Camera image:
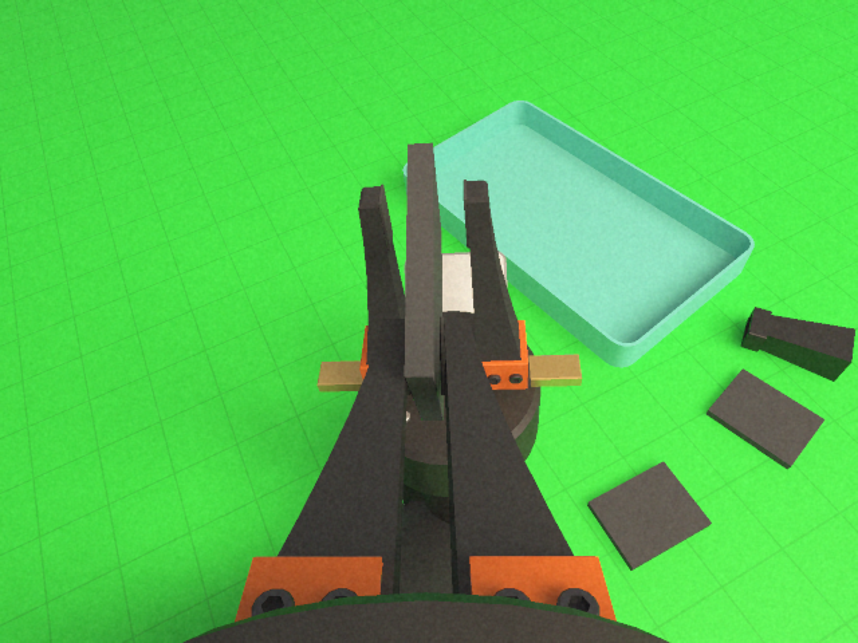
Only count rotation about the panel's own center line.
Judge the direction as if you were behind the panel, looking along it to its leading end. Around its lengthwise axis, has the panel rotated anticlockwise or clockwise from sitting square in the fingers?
anticlockwise
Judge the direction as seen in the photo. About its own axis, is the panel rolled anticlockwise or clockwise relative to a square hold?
anticlockwise
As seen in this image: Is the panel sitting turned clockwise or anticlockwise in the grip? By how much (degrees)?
anticlockwise, 4°
